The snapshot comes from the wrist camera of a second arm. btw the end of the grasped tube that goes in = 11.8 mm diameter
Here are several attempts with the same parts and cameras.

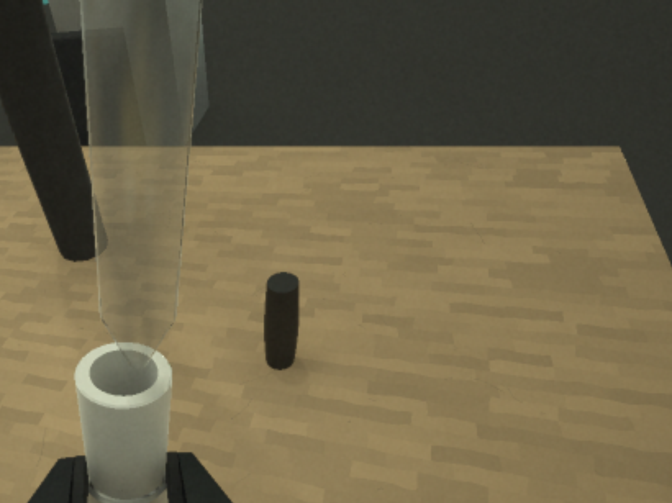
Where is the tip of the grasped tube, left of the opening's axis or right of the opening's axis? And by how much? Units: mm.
2 mm right

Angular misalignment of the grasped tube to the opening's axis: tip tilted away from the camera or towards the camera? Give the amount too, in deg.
0°

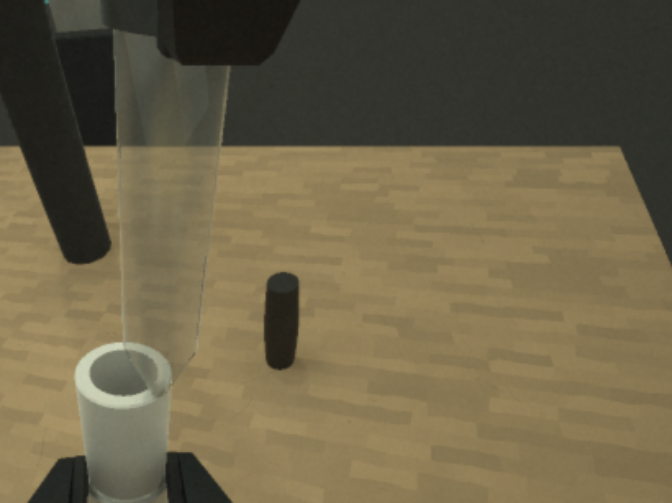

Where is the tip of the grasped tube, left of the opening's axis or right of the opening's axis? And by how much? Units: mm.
6 mm right

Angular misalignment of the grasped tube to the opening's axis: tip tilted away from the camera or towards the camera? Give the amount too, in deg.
0°

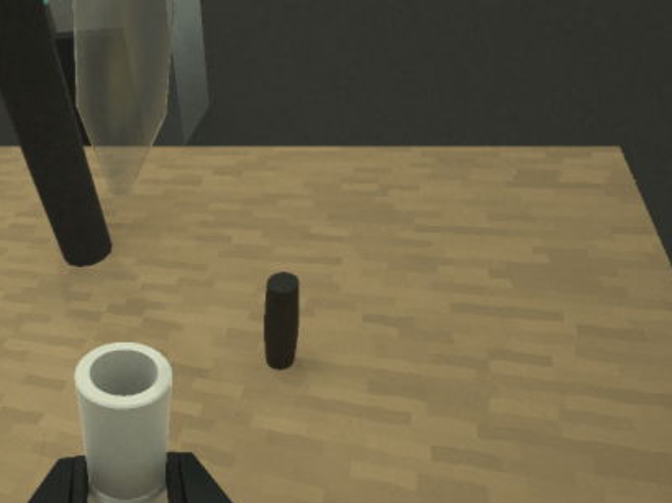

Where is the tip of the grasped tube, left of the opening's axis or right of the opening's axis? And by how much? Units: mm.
0 mm

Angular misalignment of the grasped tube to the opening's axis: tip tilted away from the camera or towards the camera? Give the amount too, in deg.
3° towards

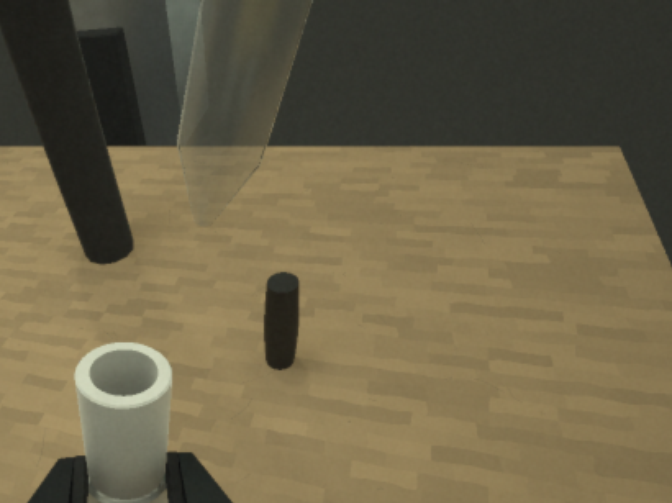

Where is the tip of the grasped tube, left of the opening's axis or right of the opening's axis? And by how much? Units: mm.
12 mm right

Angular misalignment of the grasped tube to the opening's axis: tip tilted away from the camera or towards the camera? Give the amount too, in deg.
6° away

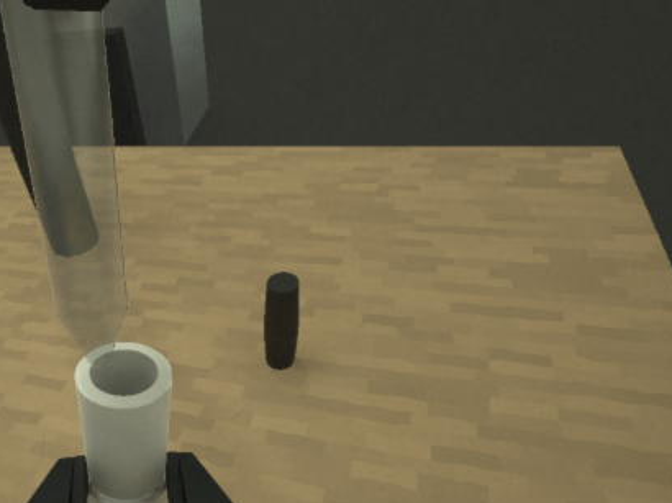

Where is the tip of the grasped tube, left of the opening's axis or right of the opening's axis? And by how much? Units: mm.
4 mm left

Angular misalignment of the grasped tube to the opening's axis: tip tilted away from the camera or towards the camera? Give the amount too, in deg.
14° towards

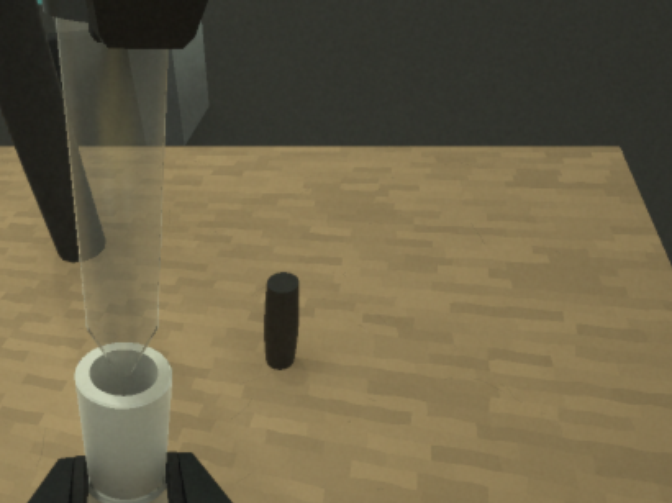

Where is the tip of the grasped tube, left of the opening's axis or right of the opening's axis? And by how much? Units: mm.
0 mm

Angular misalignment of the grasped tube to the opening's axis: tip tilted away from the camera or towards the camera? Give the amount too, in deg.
0°

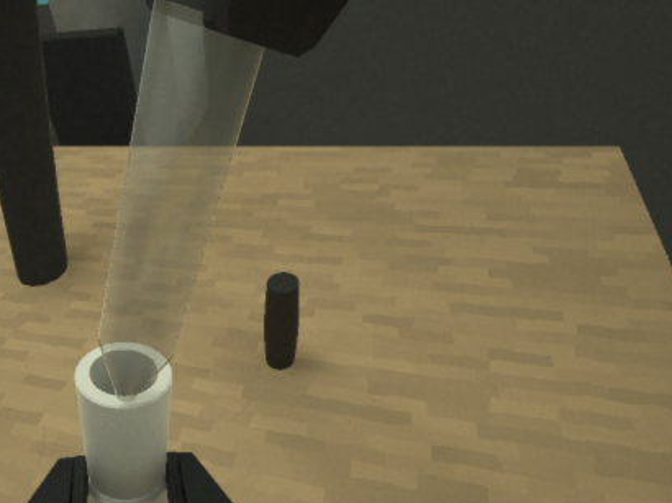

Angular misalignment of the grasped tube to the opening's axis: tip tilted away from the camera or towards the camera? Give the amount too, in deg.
5° towards

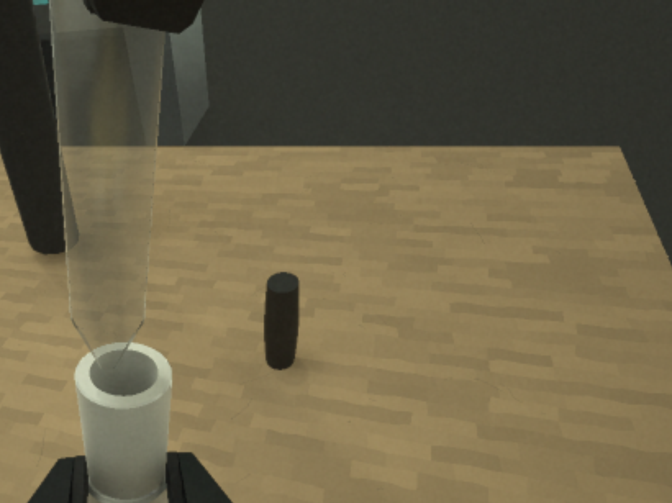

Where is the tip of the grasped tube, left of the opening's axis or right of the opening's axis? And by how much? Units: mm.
3 mm left
